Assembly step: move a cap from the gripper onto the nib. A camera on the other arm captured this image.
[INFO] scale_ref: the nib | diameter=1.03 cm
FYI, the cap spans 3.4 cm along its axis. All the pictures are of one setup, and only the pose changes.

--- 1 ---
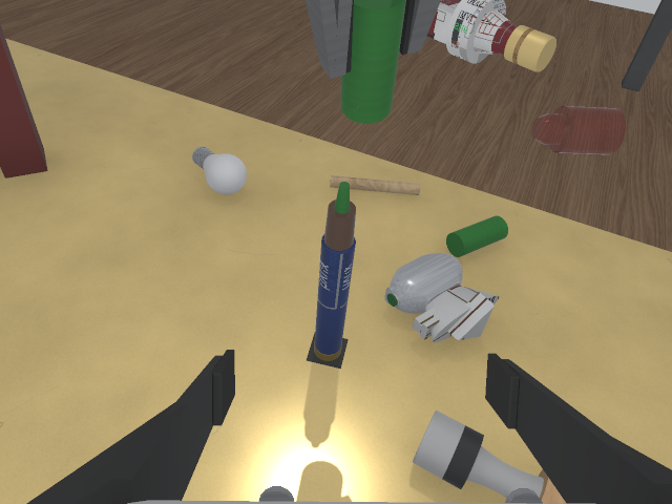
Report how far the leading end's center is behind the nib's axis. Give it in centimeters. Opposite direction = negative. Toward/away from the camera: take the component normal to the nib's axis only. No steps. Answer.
0.17
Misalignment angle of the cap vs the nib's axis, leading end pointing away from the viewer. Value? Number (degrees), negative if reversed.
13
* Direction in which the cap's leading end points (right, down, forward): [-0.01, 0.50, 0.87]
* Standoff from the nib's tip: 2.73 cm

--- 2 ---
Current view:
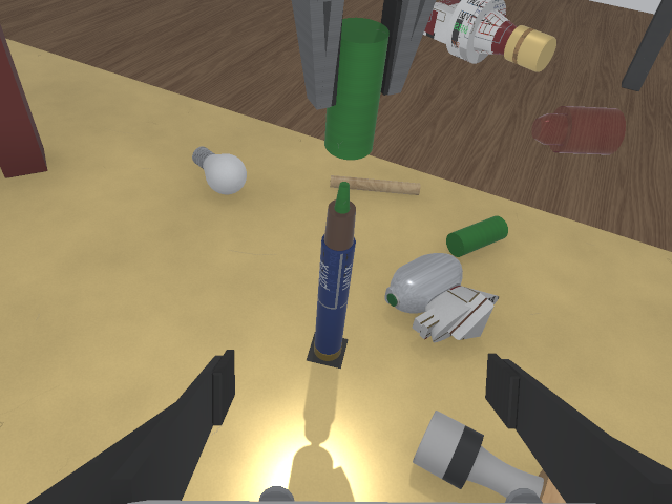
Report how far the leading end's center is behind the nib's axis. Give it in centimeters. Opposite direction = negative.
0.00
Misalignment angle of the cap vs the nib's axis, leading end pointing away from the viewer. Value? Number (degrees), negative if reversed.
0
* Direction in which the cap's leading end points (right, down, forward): [-0.07, 0.67, 0.73]
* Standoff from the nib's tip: 1.47 cm

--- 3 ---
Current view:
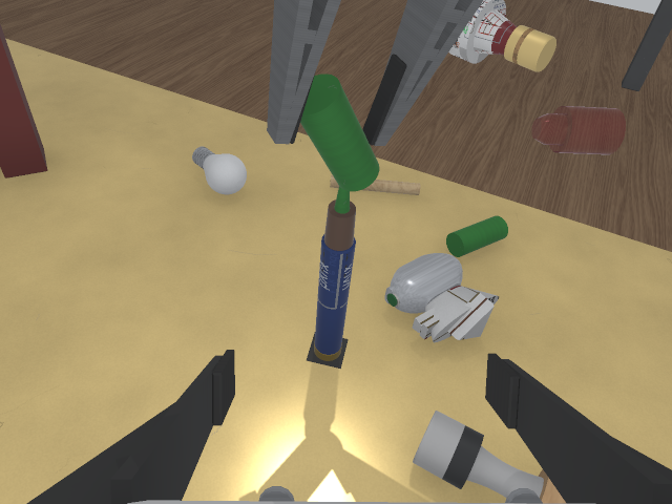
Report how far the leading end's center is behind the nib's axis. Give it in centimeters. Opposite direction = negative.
0.22
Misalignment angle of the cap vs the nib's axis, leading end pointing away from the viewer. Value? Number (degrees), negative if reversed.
14
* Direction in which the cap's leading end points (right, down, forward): [0.36, 0.48, 0.80]
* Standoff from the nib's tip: 0.33 cm

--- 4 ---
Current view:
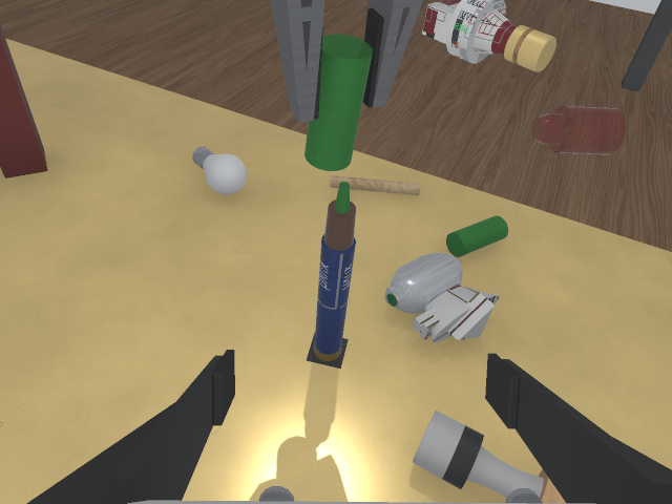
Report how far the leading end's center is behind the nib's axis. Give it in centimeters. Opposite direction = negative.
0.03
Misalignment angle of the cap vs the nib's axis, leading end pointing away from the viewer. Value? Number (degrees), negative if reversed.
-3
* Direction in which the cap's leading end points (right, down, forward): [-0.14, 0.70, 0.70]
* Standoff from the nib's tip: 0.96 cm

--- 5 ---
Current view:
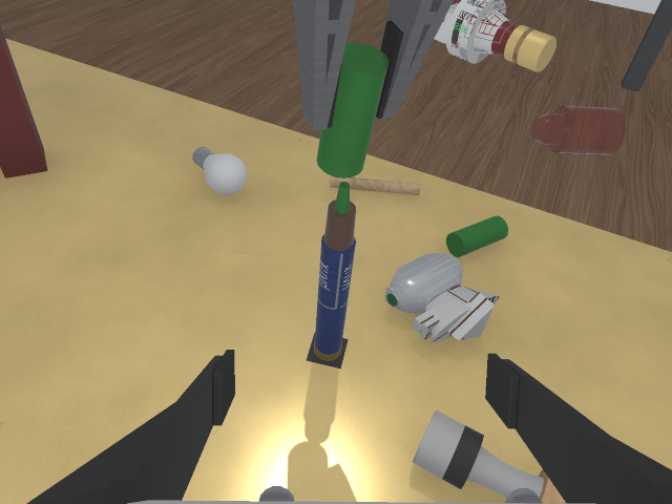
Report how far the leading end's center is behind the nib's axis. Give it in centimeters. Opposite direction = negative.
-0.12
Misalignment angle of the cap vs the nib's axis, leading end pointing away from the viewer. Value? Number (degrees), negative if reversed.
2
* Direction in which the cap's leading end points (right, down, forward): [-0.14, 0.64, 0.76]
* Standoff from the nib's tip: 0.92 cm

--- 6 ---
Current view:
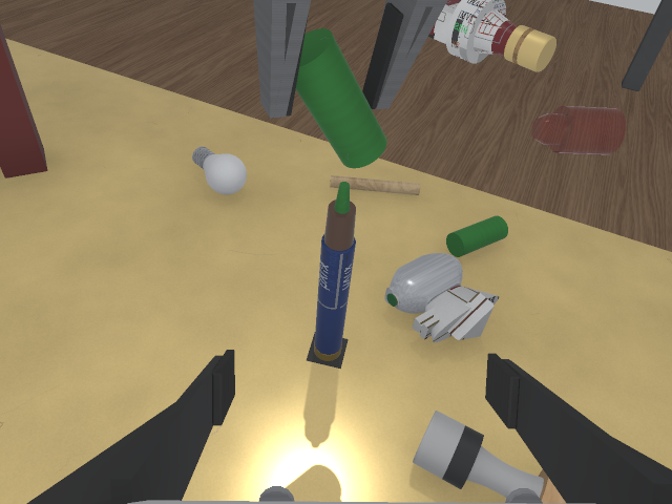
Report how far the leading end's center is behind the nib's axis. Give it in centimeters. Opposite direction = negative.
-0.52
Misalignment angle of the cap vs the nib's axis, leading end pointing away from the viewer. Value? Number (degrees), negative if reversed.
7
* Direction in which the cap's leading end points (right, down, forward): [0.44, 0.56, 0.70]
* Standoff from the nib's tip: 1.76 cm

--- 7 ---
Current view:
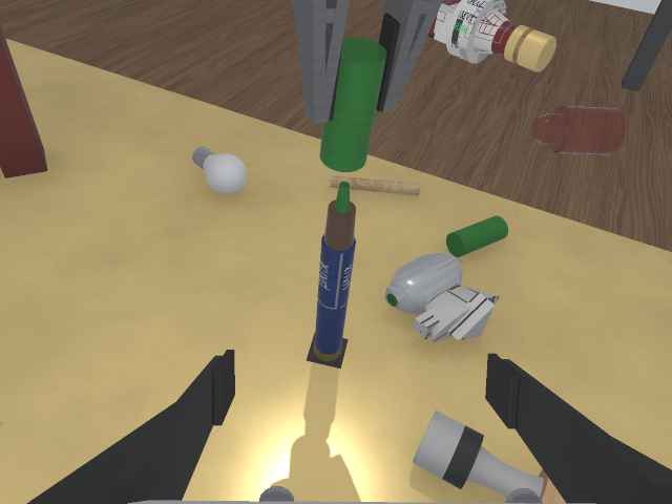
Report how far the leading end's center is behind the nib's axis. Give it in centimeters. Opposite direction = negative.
0.14
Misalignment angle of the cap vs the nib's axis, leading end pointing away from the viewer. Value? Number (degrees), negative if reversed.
0
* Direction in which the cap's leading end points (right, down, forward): [-0.11, 0.68, 0.73]
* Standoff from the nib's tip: 0.90 cm

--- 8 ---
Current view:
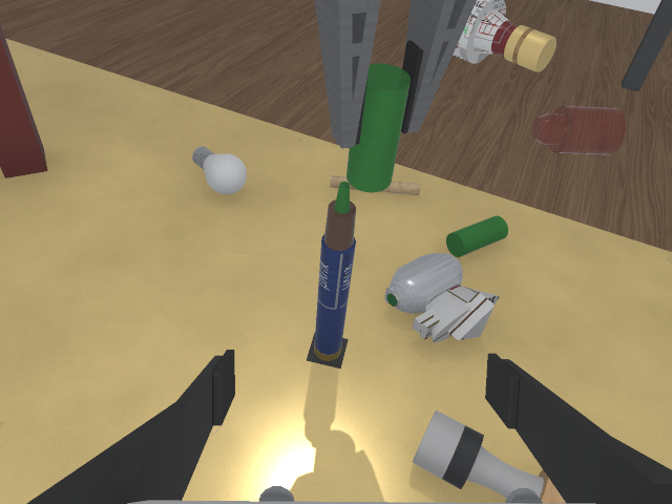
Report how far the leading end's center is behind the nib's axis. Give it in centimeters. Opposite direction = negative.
0.13
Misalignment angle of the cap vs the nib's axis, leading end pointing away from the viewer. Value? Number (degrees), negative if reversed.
0
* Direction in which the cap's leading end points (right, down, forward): [-0.07, 0.67, 0.73]
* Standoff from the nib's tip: 0.27 cm
